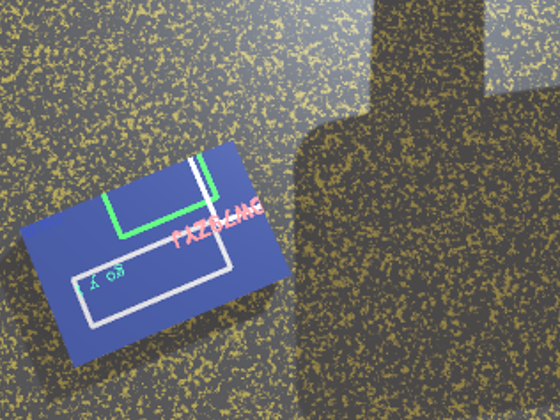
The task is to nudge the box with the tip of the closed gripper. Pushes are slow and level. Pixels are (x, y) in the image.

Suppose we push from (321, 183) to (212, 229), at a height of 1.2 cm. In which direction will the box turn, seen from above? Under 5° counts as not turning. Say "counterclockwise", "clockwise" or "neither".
neither
